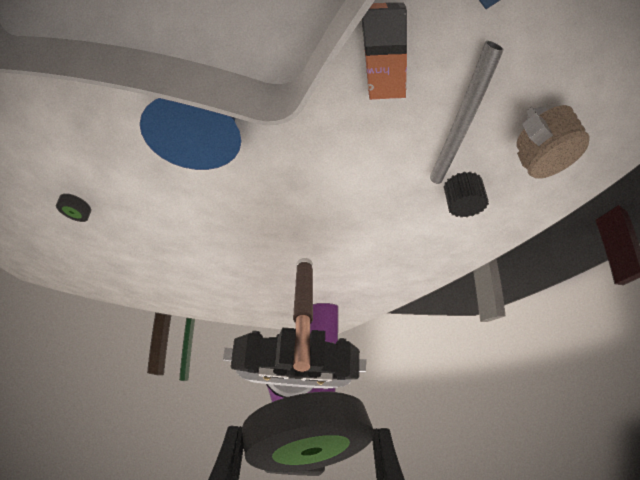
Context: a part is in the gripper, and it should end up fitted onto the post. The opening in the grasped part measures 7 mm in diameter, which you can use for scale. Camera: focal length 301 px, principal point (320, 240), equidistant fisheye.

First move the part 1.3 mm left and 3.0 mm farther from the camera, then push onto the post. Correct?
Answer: No. Swing the part's back end 11.9° left, pivoting on its leading end. Then make that move, and slide it straight on.

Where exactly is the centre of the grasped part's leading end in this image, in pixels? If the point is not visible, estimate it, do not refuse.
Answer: (304, 423)

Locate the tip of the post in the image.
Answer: (301, 366)

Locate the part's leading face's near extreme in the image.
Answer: (305, 391)

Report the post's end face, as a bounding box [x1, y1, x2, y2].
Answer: [293, 361, 310, 371]

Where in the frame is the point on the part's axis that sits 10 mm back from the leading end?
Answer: (310, 448)

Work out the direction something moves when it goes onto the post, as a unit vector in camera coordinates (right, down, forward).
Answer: [-0.02, -0.48, 0.88]

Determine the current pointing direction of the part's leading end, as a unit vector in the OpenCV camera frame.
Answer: [-0.23, -0.48, 0.85]

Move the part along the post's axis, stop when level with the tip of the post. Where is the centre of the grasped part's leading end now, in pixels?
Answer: (305, 362)

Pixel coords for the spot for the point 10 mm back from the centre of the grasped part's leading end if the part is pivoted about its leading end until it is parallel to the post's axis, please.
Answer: (304, 449)
